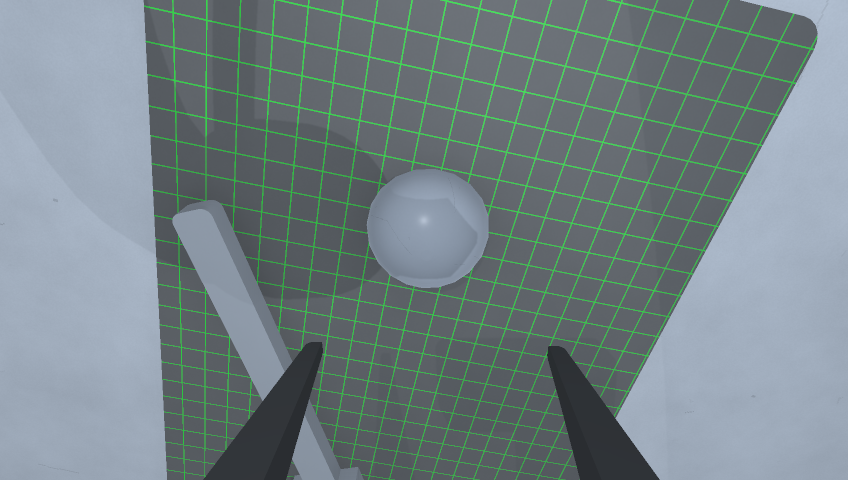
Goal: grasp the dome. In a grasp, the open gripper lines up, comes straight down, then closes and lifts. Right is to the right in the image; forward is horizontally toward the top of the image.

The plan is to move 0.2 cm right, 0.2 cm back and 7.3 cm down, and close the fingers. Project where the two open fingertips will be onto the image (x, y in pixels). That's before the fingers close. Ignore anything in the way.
[364, 244] and [516, 245]

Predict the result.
It slips out of the fingers as they lift.
